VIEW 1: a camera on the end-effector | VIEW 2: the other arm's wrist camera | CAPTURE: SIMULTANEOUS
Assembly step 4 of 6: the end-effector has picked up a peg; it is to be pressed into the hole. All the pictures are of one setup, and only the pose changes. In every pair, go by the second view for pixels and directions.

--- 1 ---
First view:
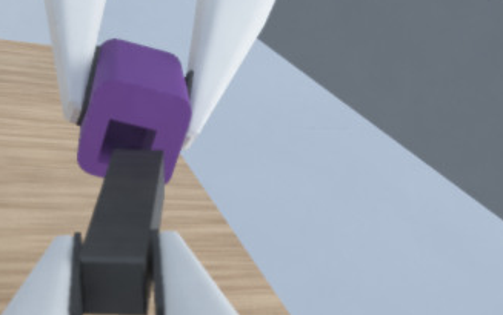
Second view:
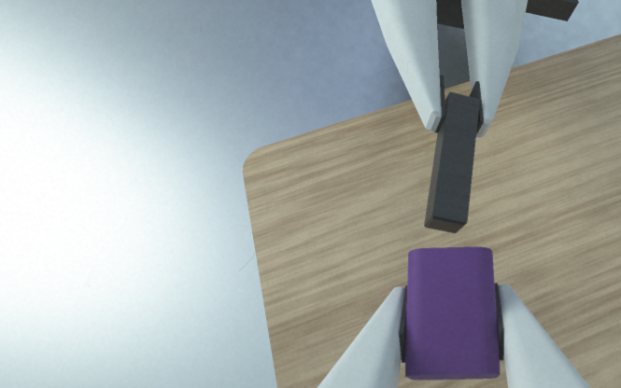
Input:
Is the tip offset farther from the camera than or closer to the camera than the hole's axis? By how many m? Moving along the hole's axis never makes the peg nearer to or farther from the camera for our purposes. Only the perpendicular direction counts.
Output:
0.000 m
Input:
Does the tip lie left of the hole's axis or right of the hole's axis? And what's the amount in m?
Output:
left, 0.003 m

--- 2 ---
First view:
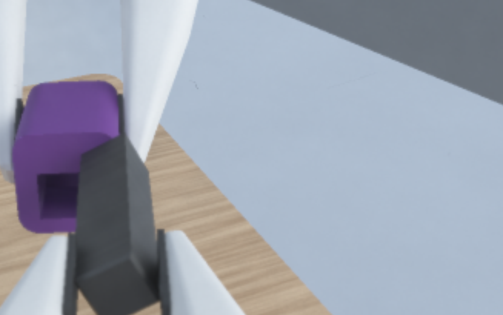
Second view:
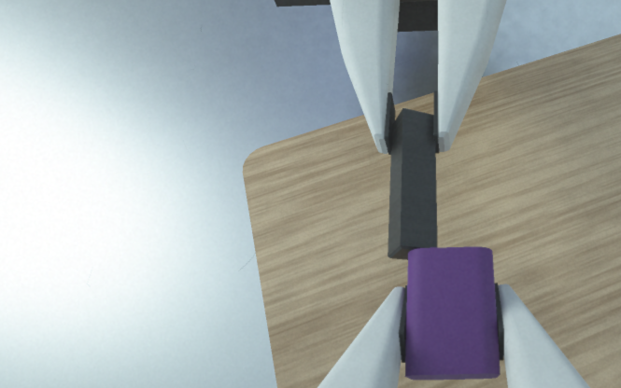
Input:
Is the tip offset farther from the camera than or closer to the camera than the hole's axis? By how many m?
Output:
closer, 0.008 m
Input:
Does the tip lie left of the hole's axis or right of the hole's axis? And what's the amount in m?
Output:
left, 0.013 m

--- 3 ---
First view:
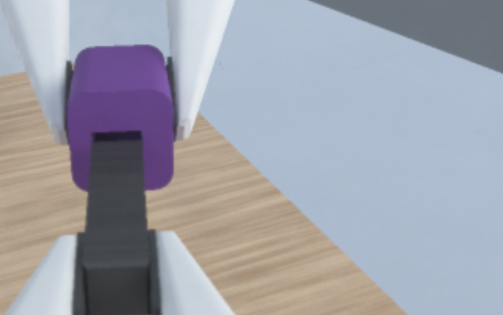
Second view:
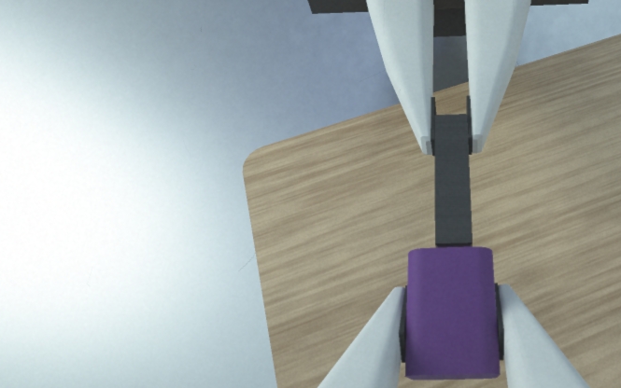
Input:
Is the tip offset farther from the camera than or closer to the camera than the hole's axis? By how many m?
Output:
0.000 m
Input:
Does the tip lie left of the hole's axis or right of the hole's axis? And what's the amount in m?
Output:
0.000 m

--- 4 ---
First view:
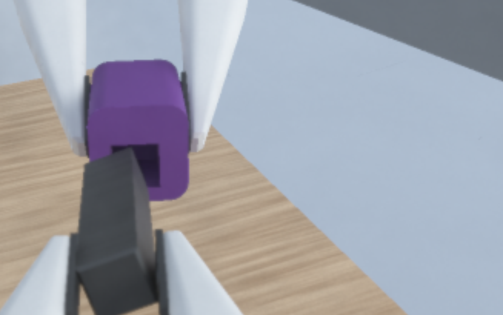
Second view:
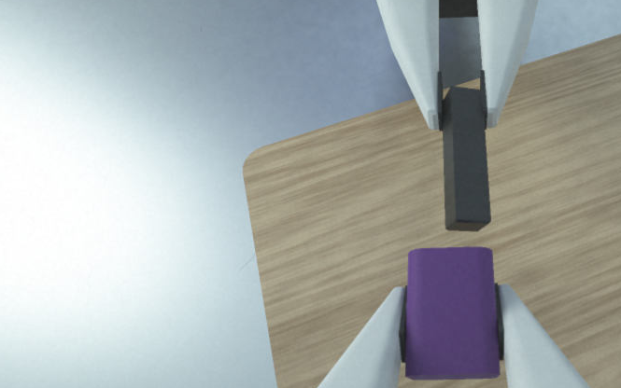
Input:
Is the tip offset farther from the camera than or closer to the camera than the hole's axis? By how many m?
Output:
closer, 0.003 m
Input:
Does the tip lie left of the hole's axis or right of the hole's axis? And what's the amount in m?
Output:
right, 0.004 m

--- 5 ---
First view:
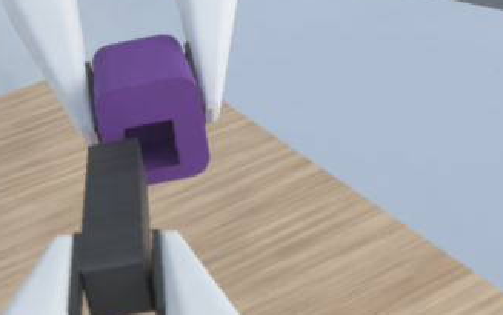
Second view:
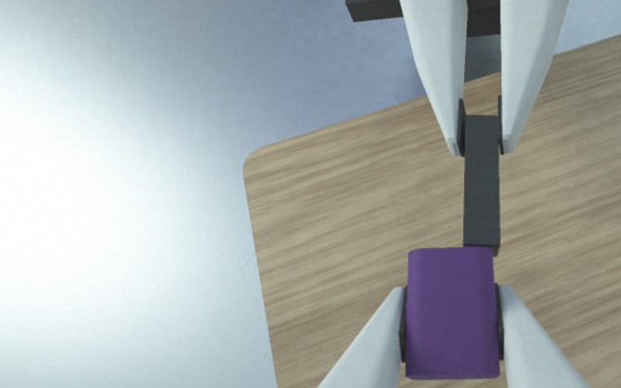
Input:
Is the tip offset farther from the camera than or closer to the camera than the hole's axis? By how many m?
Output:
farther, 0.001 m
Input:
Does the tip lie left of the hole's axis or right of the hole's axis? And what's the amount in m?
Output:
right, 0.008 m
